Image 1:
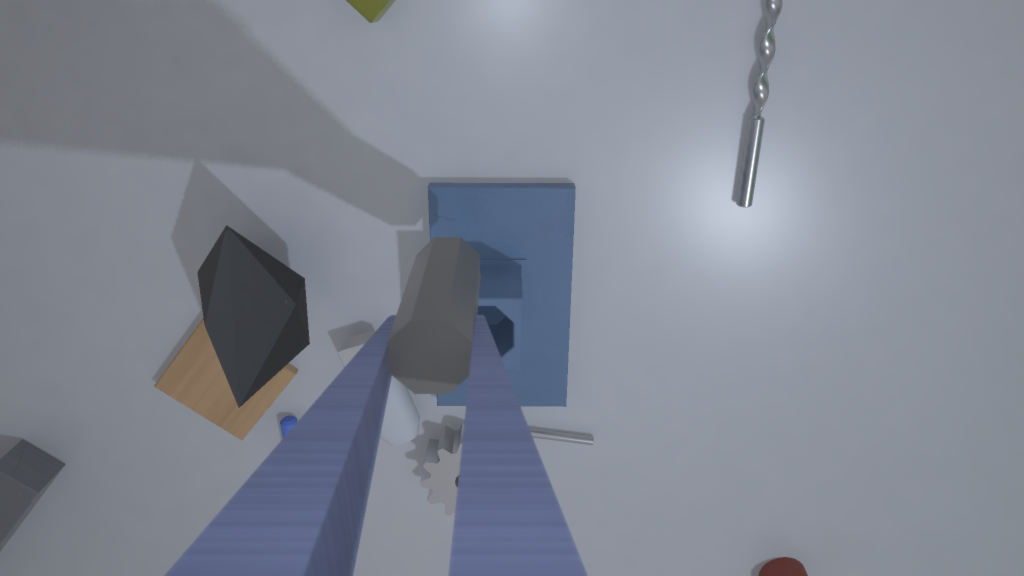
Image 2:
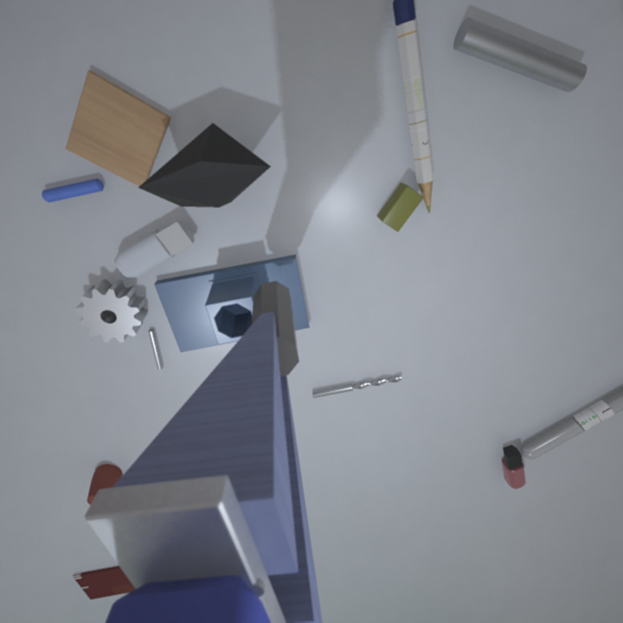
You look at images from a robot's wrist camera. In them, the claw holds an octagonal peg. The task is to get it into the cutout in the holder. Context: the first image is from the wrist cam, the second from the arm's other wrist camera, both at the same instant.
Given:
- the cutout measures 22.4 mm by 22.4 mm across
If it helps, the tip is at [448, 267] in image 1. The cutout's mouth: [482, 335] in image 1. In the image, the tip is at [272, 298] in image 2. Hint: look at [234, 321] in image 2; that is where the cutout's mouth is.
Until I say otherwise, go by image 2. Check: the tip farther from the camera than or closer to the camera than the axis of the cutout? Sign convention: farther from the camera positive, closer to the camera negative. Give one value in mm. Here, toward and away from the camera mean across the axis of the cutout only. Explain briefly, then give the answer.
Image 2: tip at [272, 298], cutout at [234, 321]
Image 1: tip at [448, 267], cutout at [482, 335]
Let g be the gap along the axis, d the offset away from image 2's camera, and s the offset to the right in image 2
s ≈ 21.8 mm
In image 2 it looks -17.2 mm out along the axis: 0.48 g + 0.87 d - 0.08 s = -17.2
In image 1 it looks -13.2 mm across the axis (right is positive): 0.98 d + 0.22 s = -13.2
Solving: g = 1.1 mm, d = -18.4 mm
Final answer: -18.4

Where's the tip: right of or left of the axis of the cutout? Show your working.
Tip at [272, 298], cutout at [234, 321]
Gap along the axis ≈ 1.2 mm
Pushed straight in, it lands at [272, 297]
Its miss has a component of 36.2 px right
Scale that way ≈ 1.66 px/mm
Offset = 36.2 / 1.66 = 21.8 mm
Final answer: Right

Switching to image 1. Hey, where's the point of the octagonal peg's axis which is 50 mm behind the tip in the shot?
[435, 334]

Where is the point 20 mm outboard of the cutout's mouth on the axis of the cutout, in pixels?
[479, 363]

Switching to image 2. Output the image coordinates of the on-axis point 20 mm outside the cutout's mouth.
[231, 338]

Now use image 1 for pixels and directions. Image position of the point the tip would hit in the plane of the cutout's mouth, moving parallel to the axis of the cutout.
[448, 265]

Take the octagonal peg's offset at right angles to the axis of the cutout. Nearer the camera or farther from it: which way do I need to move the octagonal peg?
Farther from it.

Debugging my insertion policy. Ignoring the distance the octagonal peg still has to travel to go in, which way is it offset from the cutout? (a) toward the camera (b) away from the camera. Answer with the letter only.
a
